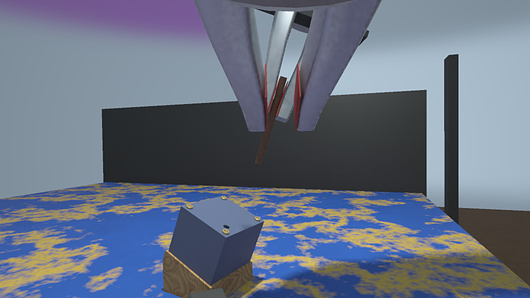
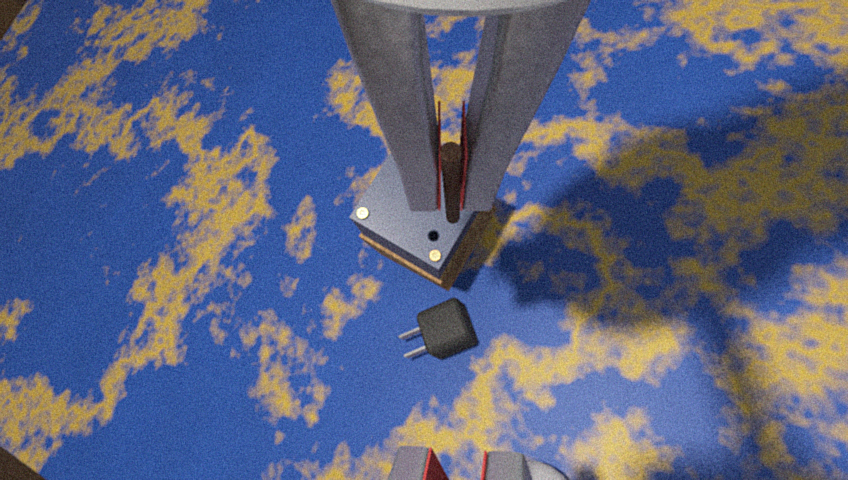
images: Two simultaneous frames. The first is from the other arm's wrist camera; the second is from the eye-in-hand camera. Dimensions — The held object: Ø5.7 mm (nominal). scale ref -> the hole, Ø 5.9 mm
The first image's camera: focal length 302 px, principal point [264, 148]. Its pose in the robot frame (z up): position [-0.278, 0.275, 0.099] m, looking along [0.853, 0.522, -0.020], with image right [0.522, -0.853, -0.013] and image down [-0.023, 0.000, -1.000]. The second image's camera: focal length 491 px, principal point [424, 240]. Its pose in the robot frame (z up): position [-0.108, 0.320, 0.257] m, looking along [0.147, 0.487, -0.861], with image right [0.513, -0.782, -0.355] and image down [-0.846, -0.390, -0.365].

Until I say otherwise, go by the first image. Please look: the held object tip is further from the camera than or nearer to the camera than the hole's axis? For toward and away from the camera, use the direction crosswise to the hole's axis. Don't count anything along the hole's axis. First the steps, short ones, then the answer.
Tip at [258, 163], hole at [226, 226]
Gap along the axis ≈ 67.3 mm
Pushed straight in, it lands at [235, 232]
Its miss has a component of 3.2 px nearer to the camera
Scale that way ≈ 0.55 px/mm
Offset = 3.2 / 0.55 = 5.8 mm
So: Nearer
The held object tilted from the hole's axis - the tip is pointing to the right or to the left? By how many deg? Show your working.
Tip at [258, 163]
50 mm back along its center line: [275, 106]
If it were straight, that would be at [277, 106]
The difference has a component of 2.0 px to the left
At about 1.24 px/mm, that's 2.0 / 1.24 = 1.6 mm
Its tail end leans asin(1.6 / 50) = 2° that way, so its tip points to the right
So: Right, 2°
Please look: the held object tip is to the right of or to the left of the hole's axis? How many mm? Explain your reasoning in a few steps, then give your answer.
Tip at [258, 163], hole at [226, 226]
Gap along the axis ≈ 67.3 mm
Pushed straight in, it lands at [235, 232]
Its miss has a component of 9.9 px to the right
Scale that way ≈ 1.11 px/mm
Offset = 9.9 / 1.11 = 8.9 mm
So: Right, 8.9 mm
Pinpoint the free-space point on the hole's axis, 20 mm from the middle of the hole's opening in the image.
[233, 207]
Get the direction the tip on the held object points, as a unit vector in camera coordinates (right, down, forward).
[-0.28, 0.94, 0.22]
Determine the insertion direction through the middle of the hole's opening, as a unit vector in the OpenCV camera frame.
[-0.31, 0.93, 0.22]
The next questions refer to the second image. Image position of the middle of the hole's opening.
[433, 235]
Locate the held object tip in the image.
[452, 217]
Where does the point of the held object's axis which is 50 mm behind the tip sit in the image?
[451, 179]
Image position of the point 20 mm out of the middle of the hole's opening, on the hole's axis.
[433, 228]
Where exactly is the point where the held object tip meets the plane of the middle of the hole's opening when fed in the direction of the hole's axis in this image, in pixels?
[449, 246]
